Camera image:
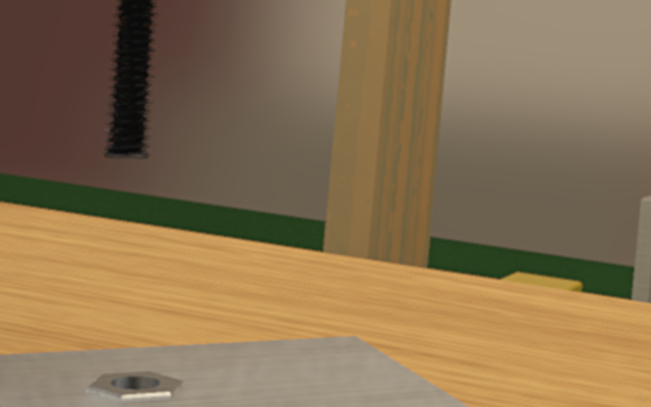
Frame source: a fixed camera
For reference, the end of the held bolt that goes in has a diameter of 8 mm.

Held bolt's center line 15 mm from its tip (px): x=132, y=70
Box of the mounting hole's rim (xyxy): [110, 376, 160, 389]
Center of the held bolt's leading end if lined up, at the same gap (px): x=155, y=159
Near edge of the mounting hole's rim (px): x=135, y=389

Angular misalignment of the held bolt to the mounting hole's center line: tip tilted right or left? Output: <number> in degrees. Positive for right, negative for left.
1

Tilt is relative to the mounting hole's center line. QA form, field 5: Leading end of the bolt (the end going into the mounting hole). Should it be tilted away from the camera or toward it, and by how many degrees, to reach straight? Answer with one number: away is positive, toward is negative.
3°

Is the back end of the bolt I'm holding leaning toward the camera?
No.

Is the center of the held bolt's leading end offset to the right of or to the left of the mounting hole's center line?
Left

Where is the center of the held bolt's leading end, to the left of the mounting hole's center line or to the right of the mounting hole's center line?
Left
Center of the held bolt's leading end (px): x=126, y=157
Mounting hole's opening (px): x=135, y=382
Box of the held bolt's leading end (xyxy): [102, 156, 149, 159]
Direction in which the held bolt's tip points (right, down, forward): [-0.06, 1.00, -0.04]
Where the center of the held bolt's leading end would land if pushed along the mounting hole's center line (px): x=106, y=382
